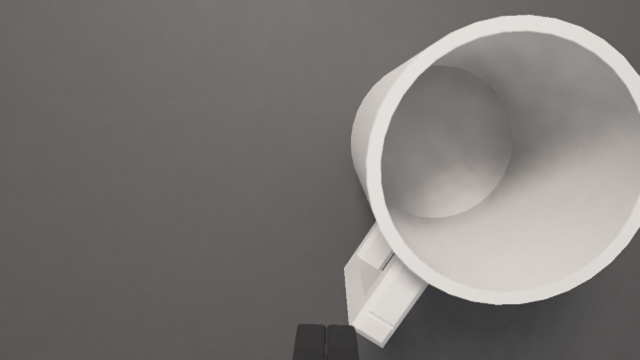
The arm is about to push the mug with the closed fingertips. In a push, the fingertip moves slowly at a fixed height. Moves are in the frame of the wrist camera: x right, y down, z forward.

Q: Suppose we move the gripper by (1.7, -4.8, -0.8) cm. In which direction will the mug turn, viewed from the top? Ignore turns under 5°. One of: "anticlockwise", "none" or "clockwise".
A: clockwise

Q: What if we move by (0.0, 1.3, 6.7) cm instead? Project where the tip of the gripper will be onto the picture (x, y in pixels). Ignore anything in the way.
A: (323, 316)

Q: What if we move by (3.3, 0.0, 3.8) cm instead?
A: (413, 307)

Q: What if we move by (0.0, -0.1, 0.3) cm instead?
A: (325, 340)

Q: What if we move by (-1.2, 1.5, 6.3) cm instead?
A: (296, 326)

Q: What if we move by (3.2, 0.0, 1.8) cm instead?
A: (424, 325)

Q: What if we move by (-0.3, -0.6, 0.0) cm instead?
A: (316, 324)
